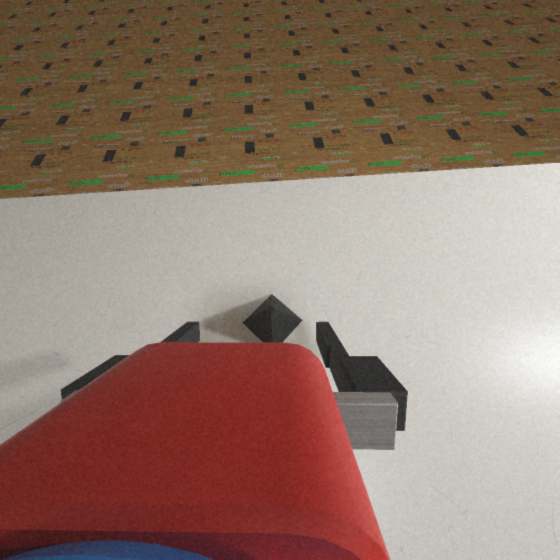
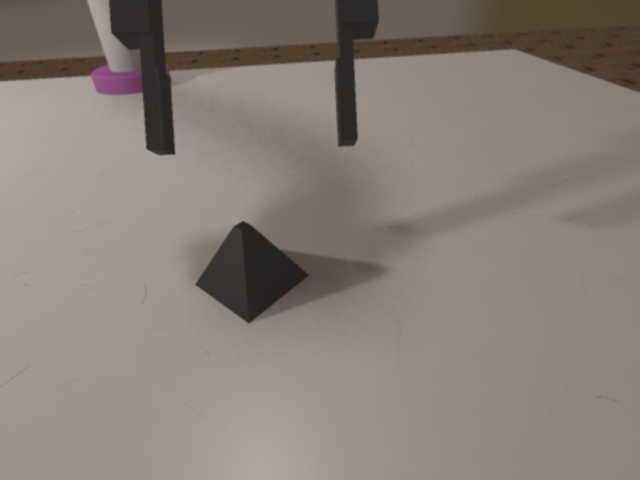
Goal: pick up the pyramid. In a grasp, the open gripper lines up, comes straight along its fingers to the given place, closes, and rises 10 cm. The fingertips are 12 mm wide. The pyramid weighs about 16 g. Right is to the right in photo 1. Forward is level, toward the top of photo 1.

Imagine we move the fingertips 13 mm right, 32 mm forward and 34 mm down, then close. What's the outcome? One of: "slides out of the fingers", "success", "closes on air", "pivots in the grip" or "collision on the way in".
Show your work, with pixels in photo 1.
Open fingertips: (235, 303) and (323, 303)
Their height above the table: 21 mm
Way in: clear.
The fingers overlap it by 15 mm from their tips.
They meet a corner or a slope.
That's too steep for friction to hold.
Answer: slides out of the fingers
